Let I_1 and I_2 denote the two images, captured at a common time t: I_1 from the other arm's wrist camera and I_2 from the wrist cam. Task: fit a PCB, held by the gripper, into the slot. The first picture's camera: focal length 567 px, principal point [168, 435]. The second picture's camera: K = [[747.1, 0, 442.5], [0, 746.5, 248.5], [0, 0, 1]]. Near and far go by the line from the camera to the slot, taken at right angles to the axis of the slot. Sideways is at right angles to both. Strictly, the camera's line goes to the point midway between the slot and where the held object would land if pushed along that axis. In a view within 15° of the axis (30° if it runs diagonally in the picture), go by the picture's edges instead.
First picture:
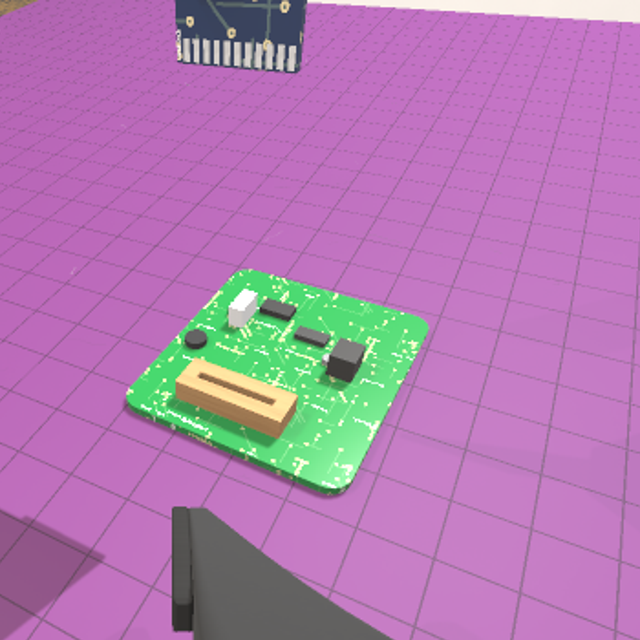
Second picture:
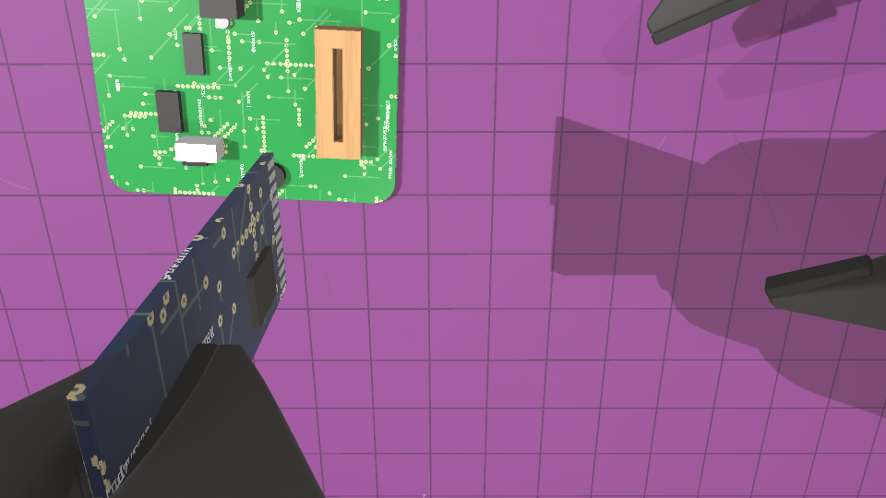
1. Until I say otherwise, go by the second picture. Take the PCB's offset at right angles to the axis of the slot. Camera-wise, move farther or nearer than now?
Nearer

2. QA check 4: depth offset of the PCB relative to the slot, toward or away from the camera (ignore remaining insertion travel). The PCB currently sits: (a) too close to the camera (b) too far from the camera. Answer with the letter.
b

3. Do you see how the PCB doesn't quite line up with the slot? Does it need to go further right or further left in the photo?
It needs to go further left.

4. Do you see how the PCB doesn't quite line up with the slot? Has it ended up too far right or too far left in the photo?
It's ended up too far right.

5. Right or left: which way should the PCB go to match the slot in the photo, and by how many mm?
Left, 1.1 mm

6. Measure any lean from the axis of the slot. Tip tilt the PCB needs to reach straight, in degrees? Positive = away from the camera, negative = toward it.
+2°

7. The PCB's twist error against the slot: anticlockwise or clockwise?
The twist error is anticlockwise.

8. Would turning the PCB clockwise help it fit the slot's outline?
Yes.
